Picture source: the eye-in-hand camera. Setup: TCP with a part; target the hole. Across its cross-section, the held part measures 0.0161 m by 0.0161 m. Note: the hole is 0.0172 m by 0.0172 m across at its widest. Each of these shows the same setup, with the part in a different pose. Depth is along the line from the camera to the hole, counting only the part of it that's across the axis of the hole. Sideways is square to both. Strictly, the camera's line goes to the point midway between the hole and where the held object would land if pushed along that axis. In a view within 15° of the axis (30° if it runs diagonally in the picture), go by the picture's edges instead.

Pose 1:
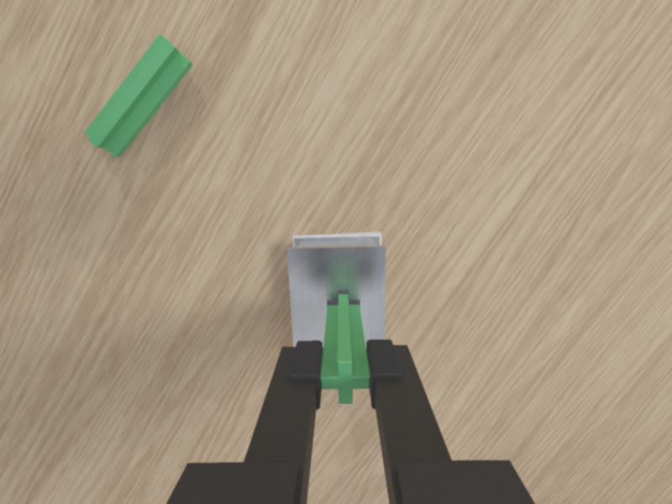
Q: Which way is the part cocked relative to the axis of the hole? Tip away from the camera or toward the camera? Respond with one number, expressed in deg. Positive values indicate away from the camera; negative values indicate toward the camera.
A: 0.0
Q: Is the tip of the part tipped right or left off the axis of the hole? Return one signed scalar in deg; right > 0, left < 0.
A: 0.0
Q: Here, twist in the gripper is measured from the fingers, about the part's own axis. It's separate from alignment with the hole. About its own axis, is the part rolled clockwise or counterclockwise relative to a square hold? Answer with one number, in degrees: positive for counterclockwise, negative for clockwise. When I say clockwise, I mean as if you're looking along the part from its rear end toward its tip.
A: 0.0
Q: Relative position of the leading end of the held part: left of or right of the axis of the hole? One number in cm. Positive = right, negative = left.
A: 0.00
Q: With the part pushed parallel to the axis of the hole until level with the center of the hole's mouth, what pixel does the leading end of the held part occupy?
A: (343, 305)
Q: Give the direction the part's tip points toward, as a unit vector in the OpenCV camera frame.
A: [0.01, -0.24, 0.97]
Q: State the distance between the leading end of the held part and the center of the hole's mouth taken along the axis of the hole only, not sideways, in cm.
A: 0.47 cm

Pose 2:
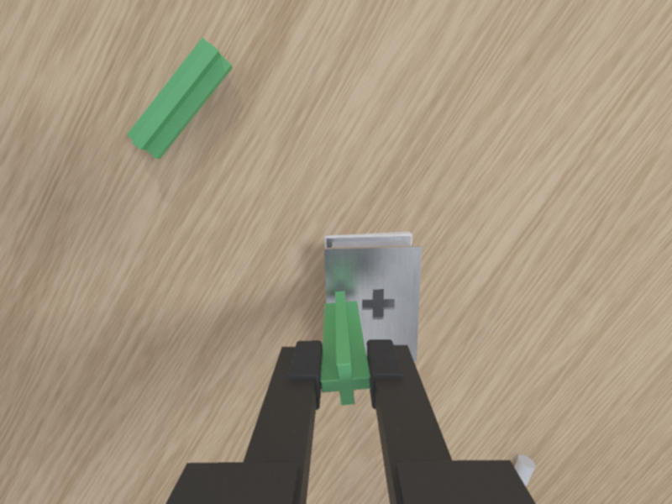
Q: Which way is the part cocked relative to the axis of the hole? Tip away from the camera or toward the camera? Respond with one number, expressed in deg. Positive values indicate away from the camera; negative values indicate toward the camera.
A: -2.0
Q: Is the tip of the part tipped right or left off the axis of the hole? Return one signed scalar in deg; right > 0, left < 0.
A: -1.0
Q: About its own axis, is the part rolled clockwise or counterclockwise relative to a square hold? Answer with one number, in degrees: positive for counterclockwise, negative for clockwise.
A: +3.8
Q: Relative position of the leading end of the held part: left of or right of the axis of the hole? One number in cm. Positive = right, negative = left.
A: -1.89
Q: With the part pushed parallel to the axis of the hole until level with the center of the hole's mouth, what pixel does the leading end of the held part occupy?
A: (341, 299)
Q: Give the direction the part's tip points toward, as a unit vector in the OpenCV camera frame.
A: [-0.01, -0.28, 0.96]
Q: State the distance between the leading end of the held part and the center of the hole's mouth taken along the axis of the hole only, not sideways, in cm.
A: 0.79 cm

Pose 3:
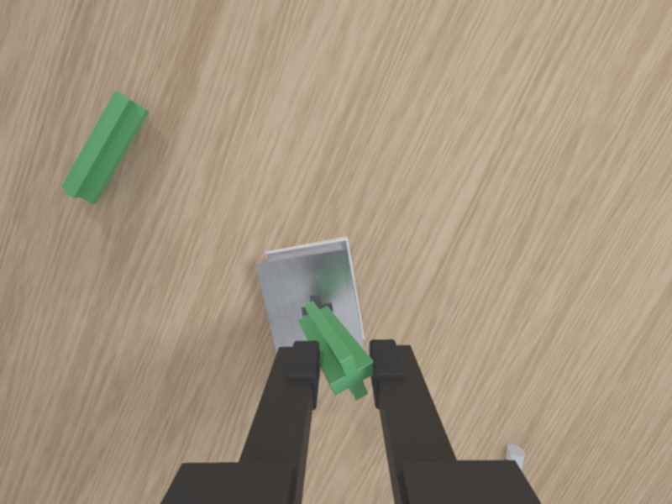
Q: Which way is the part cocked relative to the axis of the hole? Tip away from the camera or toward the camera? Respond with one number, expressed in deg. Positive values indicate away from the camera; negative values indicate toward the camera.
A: +6.3
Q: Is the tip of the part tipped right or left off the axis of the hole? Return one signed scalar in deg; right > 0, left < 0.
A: -17.2
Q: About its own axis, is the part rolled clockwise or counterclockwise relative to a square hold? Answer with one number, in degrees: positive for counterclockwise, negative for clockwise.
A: +19.6
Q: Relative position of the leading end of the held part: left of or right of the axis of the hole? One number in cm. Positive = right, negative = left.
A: -0.08
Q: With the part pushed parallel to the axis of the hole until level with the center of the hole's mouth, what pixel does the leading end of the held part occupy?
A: (316, 305)
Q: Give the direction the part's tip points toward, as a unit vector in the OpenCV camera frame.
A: [-0.29, -0.16, 0.94]
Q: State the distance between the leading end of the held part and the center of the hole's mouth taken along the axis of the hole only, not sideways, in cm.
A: 1.43 cm

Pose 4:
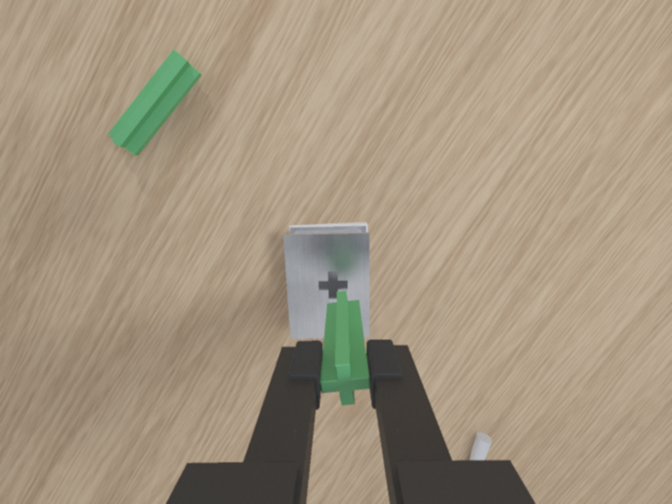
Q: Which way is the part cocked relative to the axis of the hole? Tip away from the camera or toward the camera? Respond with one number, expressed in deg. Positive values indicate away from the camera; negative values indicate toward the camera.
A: -2.9
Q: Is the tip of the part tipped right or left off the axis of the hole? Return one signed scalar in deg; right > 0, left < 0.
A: 0.0
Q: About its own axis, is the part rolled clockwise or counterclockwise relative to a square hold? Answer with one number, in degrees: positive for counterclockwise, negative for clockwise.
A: +5.7
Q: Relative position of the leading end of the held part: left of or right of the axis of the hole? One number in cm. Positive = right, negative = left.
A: +0.60
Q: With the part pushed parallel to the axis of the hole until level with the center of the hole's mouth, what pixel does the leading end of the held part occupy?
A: (343, 285)
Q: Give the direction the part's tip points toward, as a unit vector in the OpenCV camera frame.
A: [0.01, -0.29, 0.96]
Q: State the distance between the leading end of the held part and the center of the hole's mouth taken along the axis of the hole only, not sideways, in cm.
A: 2.90 cm

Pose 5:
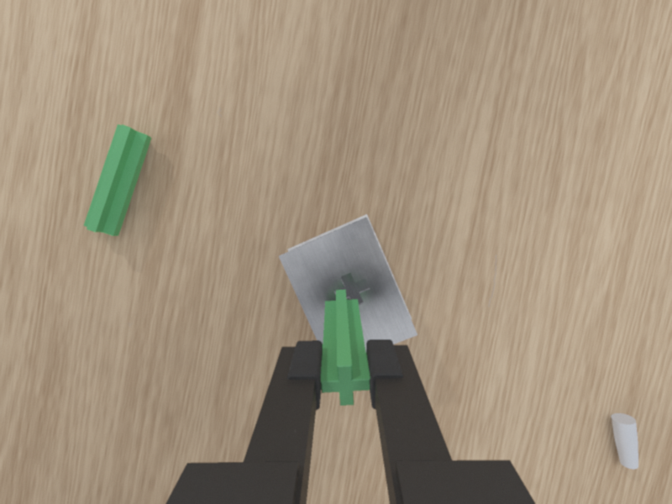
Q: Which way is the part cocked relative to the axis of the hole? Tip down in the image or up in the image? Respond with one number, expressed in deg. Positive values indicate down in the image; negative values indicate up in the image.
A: -11.3
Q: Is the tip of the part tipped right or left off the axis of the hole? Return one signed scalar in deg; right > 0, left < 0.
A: -4.4
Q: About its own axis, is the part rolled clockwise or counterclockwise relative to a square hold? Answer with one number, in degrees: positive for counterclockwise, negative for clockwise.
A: +2.1
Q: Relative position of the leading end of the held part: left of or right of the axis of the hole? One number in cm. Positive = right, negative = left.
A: -0.51
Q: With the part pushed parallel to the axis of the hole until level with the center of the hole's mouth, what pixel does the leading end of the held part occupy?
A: (342, 302)
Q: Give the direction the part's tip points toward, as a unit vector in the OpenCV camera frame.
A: [-0.01, -0.31, 0.95]
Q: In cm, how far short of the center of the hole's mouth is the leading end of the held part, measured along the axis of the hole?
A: Hard to tell from nearly end-on: roughly 0.00 to 1.70 cm. A side view would help.

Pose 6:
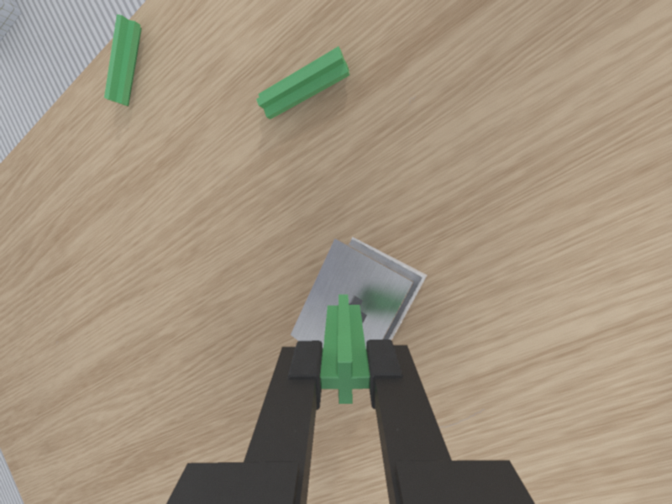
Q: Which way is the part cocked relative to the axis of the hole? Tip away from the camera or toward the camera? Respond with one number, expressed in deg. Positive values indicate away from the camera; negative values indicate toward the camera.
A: +16.3
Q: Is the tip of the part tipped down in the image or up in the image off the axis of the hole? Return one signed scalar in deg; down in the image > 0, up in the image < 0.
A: -22.7
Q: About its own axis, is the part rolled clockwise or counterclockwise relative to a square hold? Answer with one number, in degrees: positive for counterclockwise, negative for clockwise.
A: -0.3
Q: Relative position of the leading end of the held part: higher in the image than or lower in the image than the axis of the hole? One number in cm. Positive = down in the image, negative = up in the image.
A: -0.27
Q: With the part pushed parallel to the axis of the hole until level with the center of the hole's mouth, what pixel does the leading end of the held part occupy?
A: (354, 304)
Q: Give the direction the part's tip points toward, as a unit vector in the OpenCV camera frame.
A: [0.01, -0.24, 0.97]
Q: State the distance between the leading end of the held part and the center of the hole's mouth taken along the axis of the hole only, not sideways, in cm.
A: 1.49 cm
